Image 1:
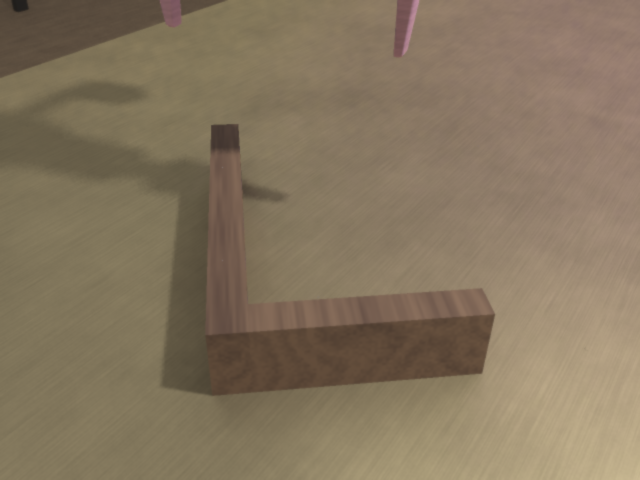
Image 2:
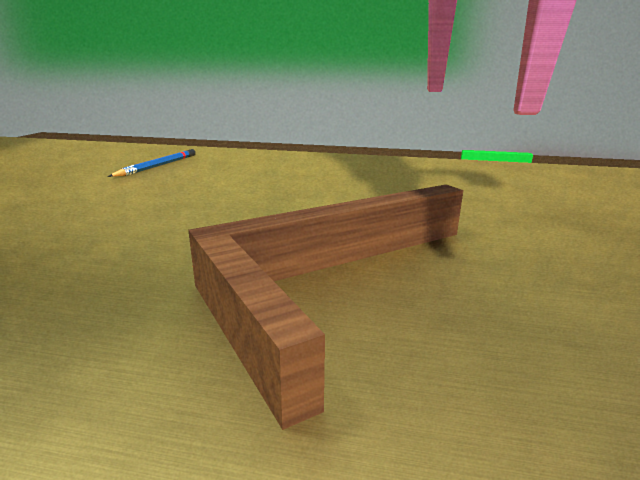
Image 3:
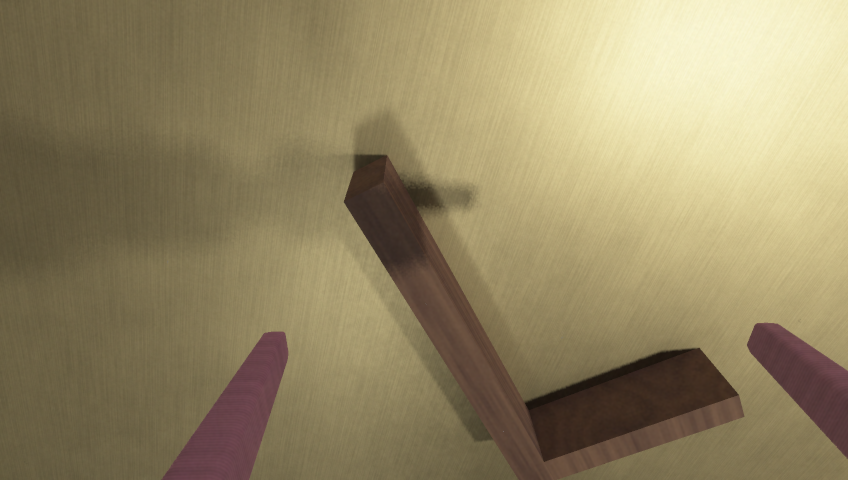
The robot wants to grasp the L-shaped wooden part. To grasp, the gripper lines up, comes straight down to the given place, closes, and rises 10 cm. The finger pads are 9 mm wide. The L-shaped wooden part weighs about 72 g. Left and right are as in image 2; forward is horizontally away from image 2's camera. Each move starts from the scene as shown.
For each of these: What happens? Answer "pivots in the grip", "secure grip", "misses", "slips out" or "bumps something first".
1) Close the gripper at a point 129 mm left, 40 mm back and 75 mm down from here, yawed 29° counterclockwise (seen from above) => bumps something first
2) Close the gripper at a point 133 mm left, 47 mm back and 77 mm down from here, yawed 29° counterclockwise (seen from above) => bumps something first
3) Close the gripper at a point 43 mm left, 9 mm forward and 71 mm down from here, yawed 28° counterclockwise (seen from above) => secure grip
